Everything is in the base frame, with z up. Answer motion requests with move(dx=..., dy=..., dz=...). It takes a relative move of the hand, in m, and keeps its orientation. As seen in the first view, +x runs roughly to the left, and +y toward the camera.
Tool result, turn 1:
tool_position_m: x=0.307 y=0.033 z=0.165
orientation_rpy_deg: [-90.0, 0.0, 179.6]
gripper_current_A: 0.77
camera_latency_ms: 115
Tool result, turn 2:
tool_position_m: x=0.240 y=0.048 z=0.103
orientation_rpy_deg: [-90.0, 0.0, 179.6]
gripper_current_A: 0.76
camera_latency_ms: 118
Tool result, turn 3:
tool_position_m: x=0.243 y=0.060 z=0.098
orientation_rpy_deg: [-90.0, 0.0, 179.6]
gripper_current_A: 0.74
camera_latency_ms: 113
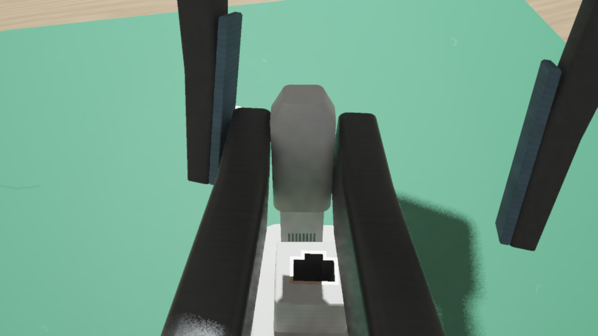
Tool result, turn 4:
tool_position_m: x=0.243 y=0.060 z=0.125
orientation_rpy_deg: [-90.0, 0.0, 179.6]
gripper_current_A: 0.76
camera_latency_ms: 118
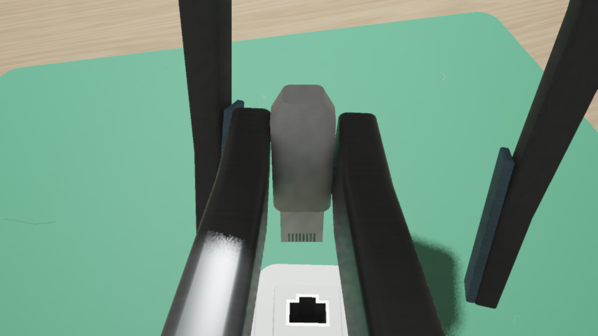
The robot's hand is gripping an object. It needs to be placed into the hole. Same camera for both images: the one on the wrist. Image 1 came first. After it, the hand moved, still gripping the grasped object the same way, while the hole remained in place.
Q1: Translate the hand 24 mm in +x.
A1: move(dx=0.024, dy=0.000, dz=0.000)
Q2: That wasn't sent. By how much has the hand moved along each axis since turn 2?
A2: x=0.003 y=0.012 z=0.022
